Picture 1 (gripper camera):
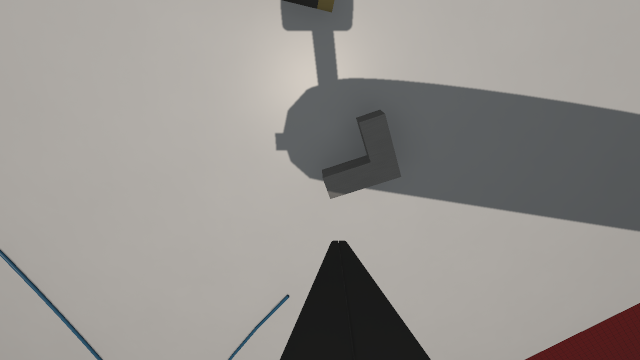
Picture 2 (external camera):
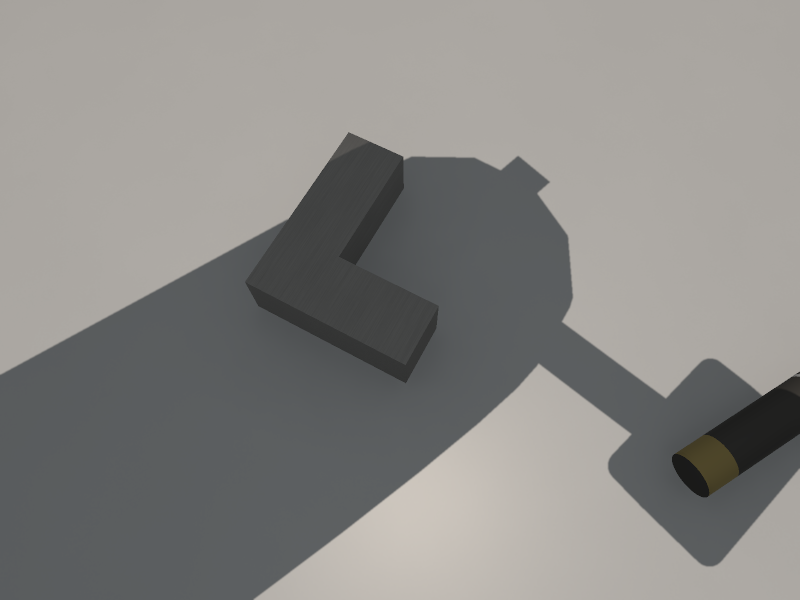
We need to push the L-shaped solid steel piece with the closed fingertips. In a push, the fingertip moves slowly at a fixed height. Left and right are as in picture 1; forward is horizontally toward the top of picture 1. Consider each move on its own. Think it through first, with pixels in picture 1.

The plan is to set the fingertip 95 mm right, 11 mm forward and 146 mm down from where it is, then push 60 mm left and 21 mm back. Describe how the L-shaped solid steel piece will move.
Center of mass: [365, 160]
Path: [429, 141] to [363, 162]
The line of the push goes through the center of mass.
That leaves almost no lever to turn it.
Answer: It slides along with almost no turn.

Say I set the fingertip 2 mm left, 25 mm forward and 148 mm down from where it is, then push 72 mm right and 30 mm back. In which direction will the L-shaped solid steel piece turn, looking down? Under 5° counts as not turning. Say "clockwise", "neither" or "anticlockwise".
Center of mass: [365, 160]
Path: [325, 126] to [400, 157]
Looking along the push, its line passes 16 mm left of the center of mass.
Pushing on the left turns it clockwise.
Answer: clockwise

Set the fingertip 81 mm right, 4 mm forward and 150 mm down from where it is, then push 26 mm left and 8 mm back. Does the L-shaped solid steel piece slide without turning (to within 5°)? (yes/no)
Center of mass: [365, 160]
Path: [411, 147] to [383, 155]
The line of the push goes through the center of mass.
That leaves almost no lever to turn it.
Answer: yes

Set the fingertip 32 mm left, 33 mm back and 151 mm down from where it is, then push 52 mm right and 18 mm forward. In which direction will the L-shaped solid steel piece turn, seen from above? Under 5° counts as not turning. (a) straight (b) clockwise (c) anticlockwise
Center of mass: [365, 160]
Path: [295, 183] to [347, 166]
Looking along the push, its line passes 1 mm right of the center of mass.
That leaves almost no lever to turn it.
Answer: a

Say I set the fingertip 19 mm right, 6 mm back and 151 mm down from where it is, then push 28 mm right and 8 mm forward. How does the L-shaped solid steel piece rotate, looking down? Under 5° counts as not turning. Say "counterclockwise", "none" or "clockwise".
Center of mass: [365, 160]
Path: [347, 156] to [376, 149]
Looking along the push, its line passes 8 mm left of the center of mass.
Pushing on the left turns it clockwise.
Answer: clockwise
